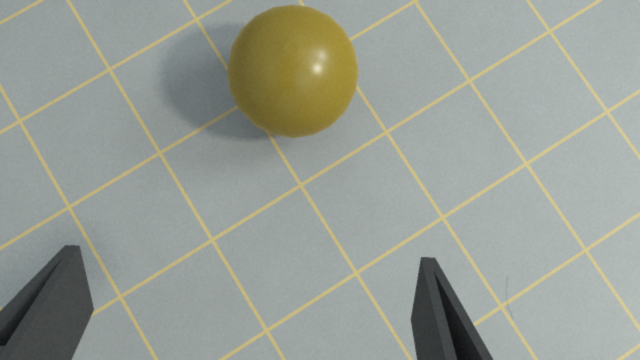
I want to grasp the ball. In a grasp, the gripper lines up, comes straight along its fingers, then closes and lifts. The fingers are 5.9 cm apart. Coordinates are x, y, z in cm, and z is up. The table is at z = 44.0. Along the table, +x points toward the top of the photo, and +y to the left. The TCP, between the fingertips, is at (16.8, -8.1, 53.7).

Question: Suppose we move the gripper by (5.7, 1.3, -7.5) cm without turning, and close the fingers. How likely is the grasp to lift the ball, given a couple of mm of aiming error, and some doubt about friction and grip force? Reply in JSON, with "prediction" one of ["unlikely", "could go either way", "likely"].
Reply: {"prediction": "unlikely"}

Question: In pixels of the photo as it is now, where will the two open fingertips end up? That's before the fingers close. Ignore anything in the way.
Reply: (145, 92) and (328, 99)

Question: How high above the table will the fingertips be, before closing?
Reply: 2.2 cm
